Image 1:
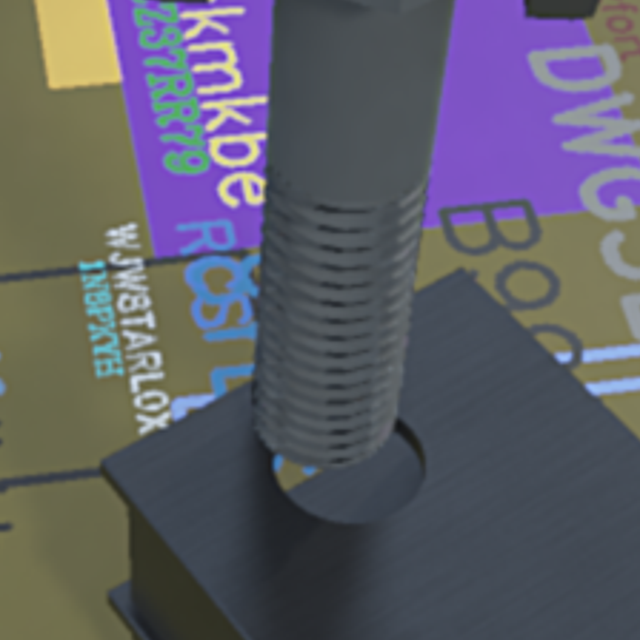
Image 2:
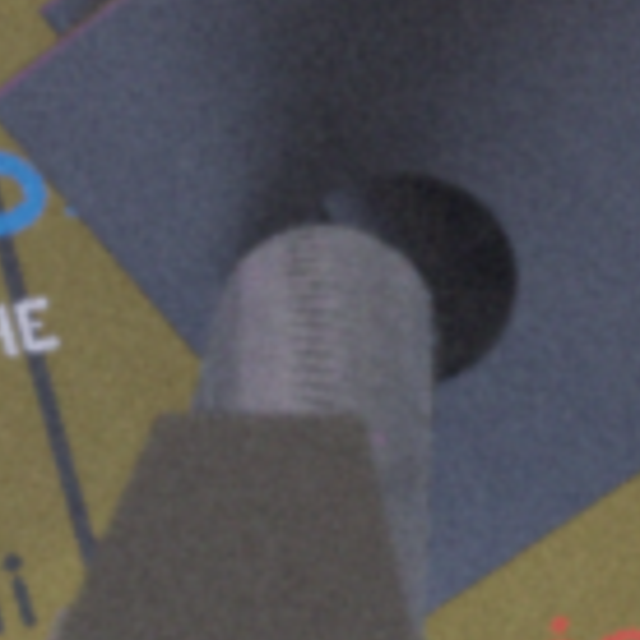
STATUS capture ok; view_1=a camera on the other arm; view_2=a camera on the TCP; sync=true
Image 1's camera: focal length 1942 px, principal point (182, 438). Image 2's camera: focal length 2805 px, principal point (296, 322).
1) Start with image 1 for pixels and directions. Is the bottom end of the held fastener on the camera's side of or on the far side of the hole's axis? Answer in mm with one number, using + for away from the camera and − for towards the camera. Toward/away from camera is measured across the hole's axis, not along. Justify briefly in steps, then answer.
Image 1: tip at (322, 414), hole at (349, 460)
Image 2: tip at (326, 326), hole at (402, 281)
Let g be the gap along the axis, d the offset away from image 1's camera, and s the offset to the right in image 1
s ≈ -4.3 mm
In image 1 it looks 5.8 mm out along the axis: 0.6 g + 0.8 d + 0.01 s = 5.8
In image 2 it looks -6.4 mm across the axis (right is positive): -1.0 d = -6.4
Solving: g = 1.2 mm, d = 6.4 mm
Final answer: 6.4
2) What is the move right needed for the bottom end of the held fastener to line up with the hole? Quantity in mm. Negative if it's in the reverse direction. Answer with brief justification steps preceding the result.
Tip at (322, 414), hole at (349, 460)
Gap along the axis ≈ 1.3 mm
Pushed straight in, it lands at (322, 420)
Its miss has a component of 32.1 px left
Scale that way ≈ 7.4 px/mm
Offset = 32.1 / 7.4 = 4.3 mm
Final answer: 4.3
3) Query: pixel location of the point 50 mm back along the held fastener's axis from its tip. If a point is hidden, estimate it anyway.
(348, 151)
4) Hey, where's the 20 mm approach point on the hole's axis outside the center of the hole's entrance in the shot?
(361, 367)
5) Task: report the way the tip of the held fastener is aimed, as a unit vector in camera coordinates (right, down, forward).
[0.00, 0.60, 0.80]
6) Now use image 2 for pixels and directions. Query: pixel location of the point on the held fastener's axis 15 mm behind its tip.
(317, 389)
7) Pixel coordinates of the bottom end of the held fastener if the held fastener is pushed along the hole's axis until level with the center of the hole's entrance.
(327, 321)
